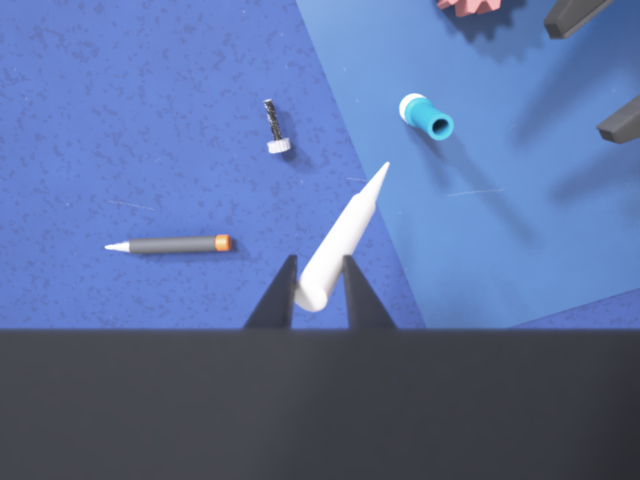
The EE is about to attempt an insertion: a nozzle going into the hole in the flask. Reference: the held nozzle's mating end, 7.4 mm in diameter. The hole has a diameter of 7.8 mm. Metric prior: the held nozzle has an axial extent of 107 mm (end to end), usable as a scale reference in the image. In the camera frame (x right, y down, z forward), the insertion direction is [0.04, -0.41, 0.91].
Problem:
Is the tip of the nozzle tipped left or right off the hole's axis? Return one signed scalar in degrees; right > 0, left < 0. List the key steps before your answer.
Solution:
Tip at [387, 164]
50 mm back along its center line: [362, 206]
If it were straight, that would be at [403, 197]
The difference has a component of 39.5 px left
At about 2.77 px/mm, that's 39.5 / 2.77 = 14.3 mm
Its rear end leans asin(14.3 / 50) = 17° that way, so its tip points right
=> 17
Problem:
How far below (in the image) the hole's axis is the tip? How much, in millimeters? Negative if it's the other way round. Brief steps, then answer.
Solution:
Tip at [387, 164], hole at [440, 127]
Gap along the axis ≈ 1.5 mm
Pushed straight in, it lands at [387, 163]
Its miss has a component of 36.7 px down in the image
Scale that way ≈ 2.18 px/mm
Offset = 36.7 / 2.18 = 16.8 mm
=> 16.8
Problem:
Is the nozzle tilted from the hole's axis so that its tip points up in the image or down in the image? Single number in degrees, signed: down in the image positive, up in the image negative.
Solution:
-5
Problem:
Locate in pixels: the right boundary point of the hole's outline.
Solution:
[449, 127]
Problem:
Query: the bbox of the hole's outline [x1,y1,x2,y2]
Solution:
[431, 118, 449, 135]
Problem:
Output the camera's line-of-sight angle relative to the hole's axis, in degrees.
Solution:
16
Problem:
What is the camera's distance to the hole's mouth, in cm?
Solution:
19.7 cm
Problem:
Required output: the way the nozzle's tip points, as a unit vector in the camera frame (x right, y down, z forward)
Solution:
[0.33, -0.47, 0.82]
